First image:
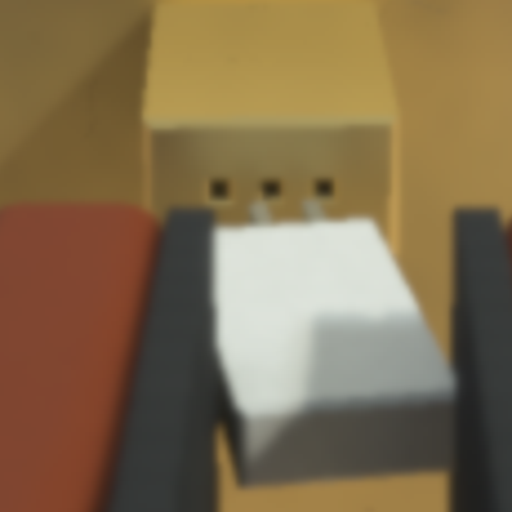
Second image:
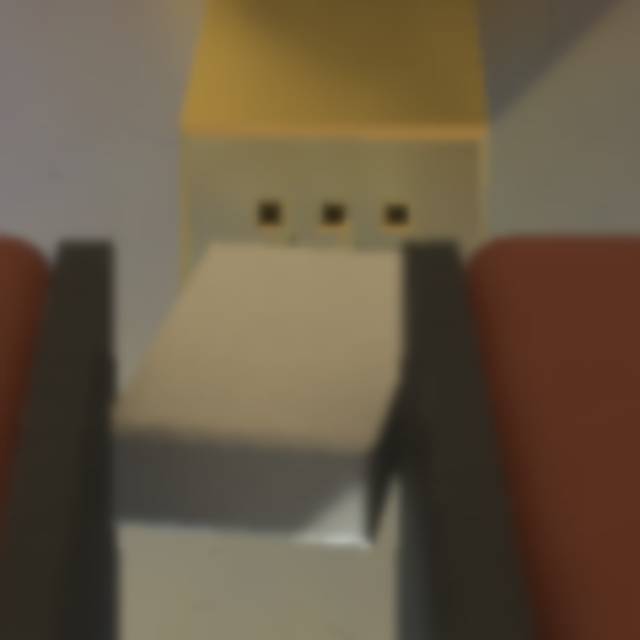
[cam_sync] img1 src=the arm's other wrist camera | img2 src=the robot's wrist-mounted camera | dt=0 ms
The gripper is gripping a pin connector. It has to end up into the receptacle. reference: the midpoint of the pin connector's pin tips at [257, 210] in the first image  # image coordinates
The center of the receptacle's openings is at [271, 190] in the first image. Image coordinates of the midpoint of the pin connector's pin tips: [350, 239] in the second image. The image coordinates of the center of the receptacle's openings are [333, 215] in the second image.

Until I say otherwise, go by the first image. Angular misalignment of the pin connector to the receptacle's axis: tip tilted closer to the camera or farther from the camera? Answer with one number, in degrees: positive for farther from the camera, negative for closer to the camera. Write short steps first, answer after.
Tip at [257, 210]
20 mm back along its center line: [330, 391]
If it were straight, that would be at [262, 386]
The difference has a component of 9.6 px farther from the camera
At about 23.03 px/mm, that's 9.6 / 23.03 = 0.4 mm
Its tail end leans asin(0.4 / 20) = 1° that way, so its tip points closer to the camera
Answer: -1
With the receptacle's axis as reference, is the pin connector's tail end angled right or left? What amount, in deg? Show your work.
Tip at [257, 210]
20 mm back along its center line: [330, 391]
If it were straight, that would be at [262, 386]
The difference has a component of 67.4 px right
At about 25.06 px/mm, that's 67.4 / 25.06 = 2.7 mm
Its tail end leans asin(2.7 / 20) = 8° that way, so its tip points left
Answer: 8 degrees right
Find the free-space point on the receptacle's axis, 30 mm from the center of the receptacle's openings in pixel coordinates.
[285, 468]
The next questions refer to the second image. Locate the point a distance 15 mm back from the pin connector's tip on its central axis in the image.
[287, 377]
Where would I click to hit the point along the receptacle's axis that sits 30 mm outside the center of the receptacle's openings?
[317, 540]
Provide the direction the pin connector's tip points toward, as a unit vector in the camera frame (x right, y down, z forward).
[0.18, -0.24, 0.95]
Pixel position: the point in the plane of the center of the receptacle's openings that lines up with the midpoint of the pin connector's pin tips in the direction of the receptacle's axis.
[351, 216]
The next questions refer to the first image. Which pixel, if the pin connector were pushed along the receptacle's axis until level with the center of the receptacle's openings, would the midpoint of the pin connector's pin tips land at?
[256, 190]
